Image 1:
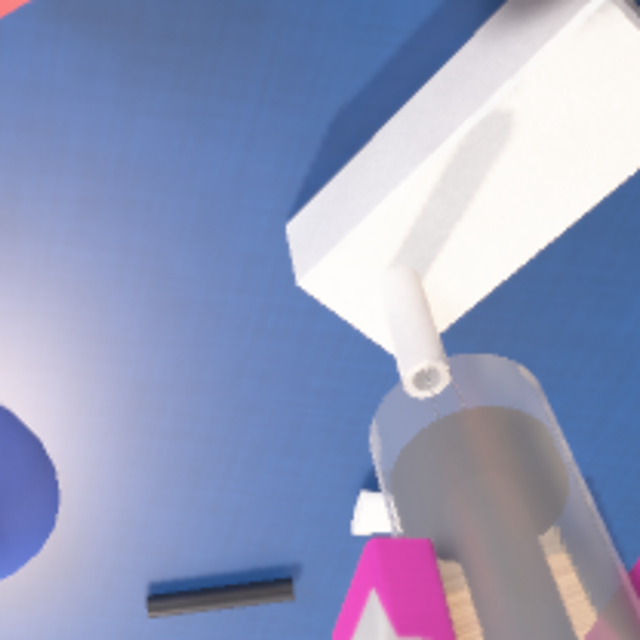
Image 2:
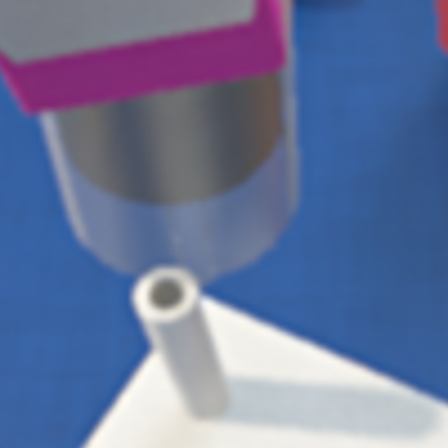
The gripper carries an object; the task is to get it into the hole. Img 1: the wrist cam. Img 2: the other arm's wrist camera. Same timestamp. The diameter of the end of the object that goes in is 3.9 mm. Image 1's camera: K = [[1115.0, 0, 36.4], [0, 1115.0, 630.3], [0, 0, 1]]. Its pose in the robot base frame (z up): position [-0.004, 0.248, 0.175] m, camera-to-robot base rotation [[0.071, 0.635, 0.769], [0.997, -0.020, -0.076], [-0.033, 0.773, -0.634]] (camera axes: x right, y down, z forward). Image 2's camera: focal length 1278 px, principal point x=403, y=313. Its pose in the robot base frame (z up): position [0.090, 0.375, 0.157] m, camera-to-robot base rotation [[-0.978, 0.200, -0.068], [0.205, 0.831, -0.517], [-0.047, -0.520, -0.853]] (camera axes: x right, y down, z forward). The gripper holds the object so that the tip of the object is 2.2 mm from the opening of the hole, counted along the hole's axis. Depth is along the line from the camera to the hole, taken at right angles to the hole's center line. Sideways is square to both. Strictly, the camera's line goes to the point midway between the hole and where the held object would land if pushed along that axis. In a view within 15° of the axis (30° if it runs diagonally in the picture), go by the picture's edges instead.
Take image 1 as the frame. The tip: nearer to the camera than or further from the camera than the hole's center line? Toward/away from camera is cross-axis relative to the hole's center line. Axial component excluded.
nearer
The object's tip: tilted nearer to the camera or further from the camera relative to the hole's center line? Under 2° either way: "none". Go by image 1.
further
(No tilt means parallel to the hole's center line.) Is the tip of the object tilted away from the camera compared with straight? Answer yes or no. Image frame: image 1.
yes
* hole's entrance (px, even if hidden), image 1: x=427, y=379
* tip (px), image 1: x=435, y=366
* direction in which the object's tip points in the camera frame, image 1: [0.06, -0.71, 0.70]
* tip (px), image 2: x=198, y=276
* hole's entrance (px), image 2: x=166, y=293
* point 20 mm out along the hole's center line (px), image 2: x=124, y=185
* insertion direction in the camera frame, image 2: [0.05, 0.52, 0.85]
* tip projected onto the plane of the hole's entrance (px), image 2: x=201, y=286
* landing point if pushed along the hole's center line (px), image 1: x=432, y=357
